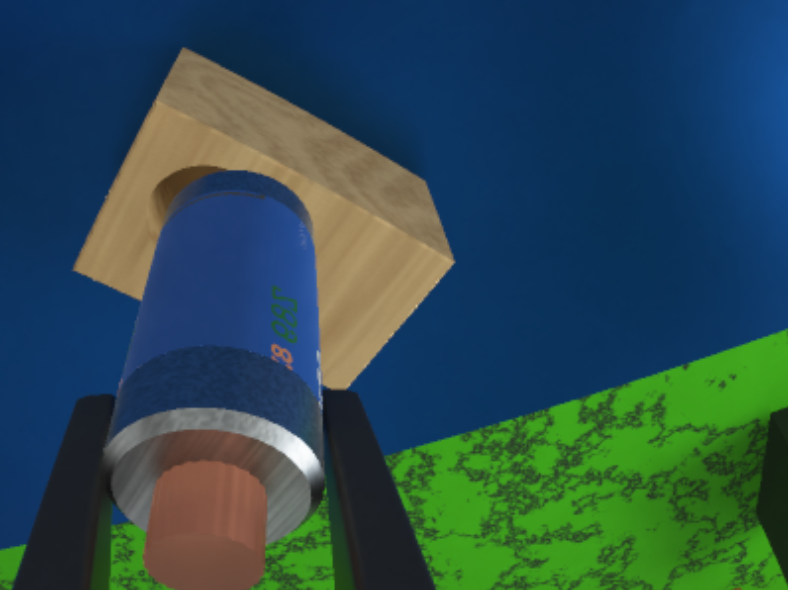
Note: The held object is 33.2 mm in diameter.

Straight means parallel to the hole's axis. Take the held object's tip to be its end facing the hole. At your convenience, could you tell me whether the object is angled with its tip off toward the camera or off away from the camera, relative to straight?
Toward
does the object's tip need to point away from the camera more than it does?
yes
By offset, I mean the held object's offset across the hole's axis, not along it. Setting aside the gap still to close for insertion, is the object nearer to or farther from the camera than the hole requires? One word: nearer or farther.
nearer
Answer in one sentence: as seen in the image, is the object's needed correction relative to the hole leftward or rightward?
Its needed correction is leftward.
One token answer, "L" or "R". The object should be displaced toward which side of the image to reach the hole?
L
